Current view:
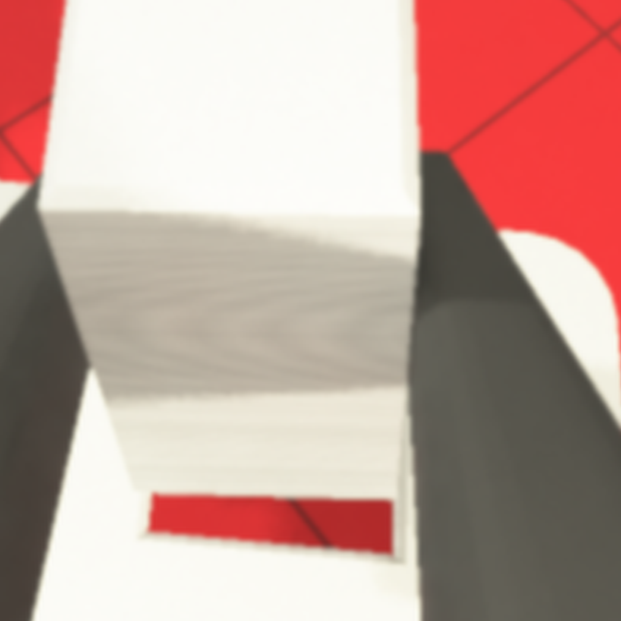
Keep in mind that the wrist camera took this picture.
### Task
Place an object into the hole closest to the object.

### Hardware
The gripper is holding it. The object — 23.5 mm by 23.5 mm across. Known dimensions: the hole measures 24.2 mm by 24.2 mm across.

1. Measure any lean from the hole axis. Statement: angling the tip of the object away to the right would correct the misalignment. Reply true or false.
false
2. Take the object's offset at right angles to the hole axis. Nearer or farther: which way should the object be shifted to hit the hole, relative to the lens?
Farther
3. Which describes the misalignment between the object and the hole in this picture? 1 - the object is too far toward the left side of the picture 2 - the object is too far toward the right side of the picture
1
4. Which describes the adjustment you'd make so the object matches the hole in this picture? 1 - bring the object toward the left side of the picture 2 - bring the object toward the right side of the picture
2
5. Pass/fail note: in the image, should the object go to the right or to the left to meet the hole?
To the right
